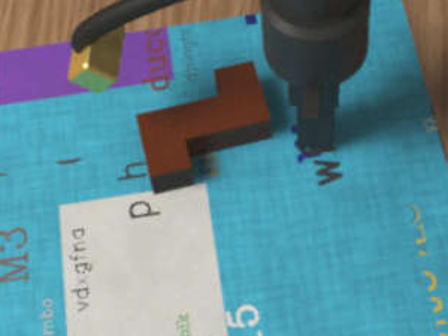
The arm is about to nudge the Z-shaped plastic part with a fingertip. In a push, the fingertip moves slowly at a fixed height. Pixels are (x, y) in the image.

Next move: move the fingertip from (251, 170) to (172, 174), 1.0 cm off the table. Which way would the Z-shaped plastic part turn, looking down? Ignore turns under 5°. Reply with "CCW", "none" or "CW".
CW
